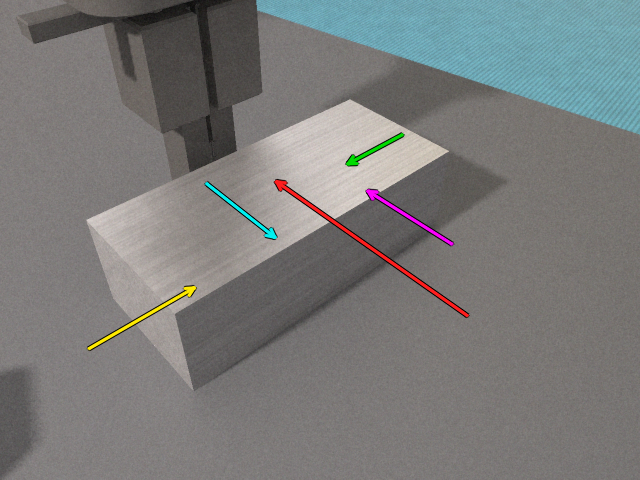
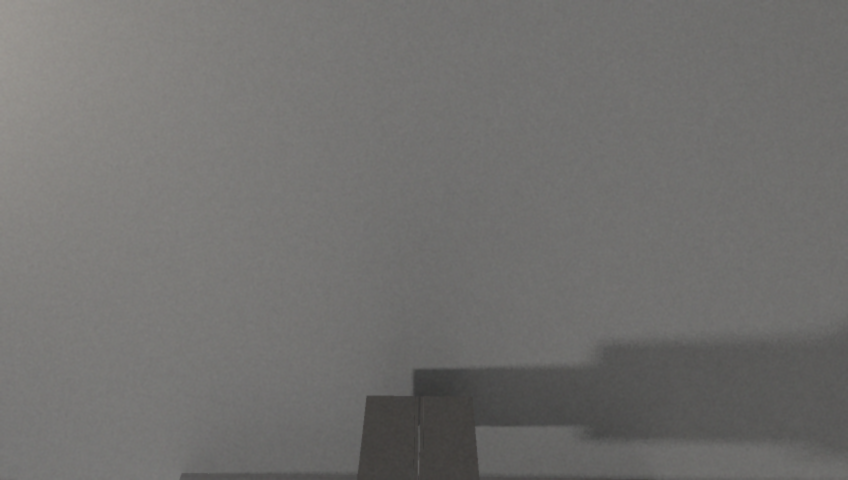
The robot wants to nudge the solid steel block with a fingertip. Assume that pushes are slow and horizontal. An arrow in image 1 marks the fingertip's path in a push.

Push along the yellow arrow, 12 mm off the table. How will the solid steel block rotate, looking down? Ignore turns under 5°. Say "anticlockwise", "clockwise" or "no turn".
no turn
